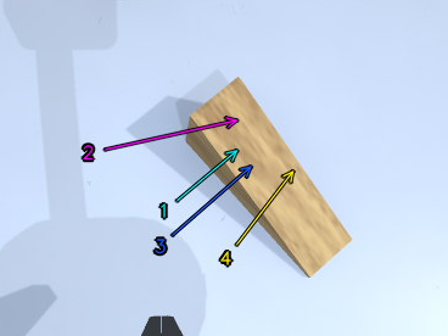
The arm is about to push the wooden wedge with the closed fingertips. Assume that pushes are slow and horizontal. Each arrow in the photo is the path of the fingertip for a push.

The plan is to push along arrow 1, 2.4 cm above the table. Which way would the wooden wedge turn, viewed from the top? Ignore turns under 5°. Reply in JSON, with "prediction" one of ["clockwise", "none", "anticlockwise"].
{"prediction": "clockwise"}
